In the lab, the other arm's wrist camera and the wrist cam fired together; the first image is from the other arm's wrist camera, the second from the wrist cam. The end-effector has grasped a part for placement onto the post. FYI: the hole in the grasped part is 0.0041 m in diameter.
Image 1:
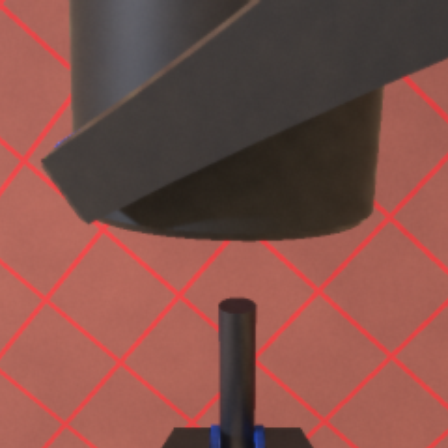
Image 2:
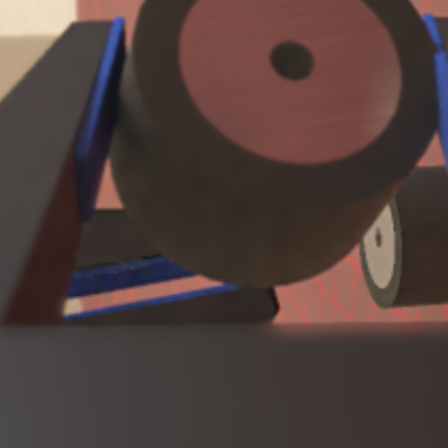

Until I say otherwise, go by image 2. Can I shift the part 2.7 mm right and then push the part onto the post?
Not yet. Tilt the part's rear end 10° left, pivoting on its leading end. Then make that move, and guide it straight on.
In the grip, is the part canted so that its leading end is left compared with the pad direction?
Yes
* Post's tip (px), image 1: (237, 305)
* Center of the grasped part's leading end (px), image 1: (223, 209)
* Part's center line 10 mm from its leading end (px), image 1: (227, 97)
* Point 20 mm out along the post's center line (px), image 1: (237, 105)
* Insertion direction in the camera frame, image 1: [0.00, 0.83, 0.56]
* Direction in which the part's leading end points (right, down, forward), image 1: [-0.04, 0.91, 0.41]
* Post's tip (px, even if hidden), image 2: (268, 210)
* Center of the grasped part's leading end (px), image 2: (247, 158)
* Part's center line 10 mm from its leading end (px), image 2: (269, 110)
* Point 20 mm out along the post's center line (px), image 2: (278, 121)
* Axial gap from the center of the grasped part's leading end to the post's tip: 11.1 mm
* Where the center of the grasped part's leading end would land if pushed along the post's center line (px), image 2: (243, 204)
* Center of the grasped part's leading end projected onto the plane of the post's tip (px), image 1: (224, 316)
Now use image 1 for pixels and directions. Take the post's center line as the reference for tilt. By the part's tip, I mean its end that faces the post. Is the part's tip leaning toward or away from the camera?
It's leaning toward the camera.
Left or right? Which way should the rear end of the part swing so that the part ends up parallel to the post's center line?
Left
